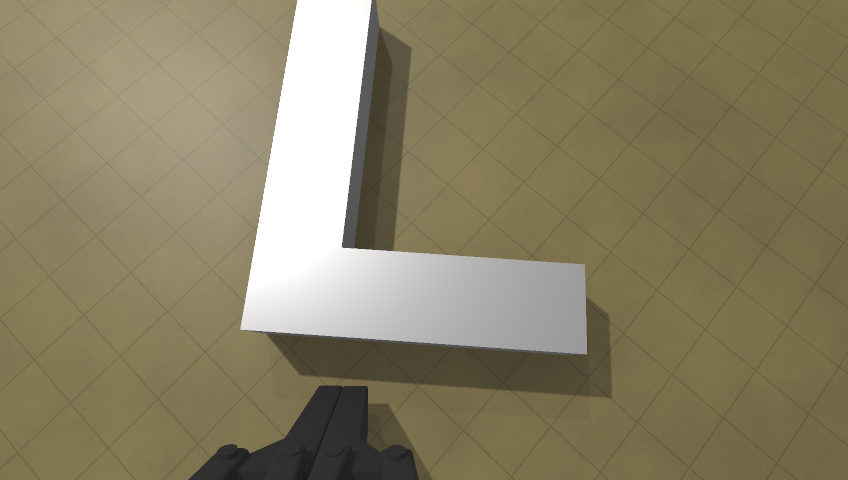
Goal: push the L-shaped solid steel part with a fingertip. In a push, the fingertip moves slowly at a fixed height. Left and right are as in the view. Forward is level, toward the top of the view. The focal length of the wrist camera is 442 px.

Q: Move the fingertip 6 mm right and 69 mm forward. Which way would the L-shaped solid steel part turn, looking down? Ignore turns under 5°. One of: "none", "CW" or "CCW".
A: none

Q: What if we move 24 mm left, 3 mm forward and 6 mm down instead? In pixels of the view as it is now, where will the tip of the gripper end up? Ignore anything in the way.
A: (278, 397)
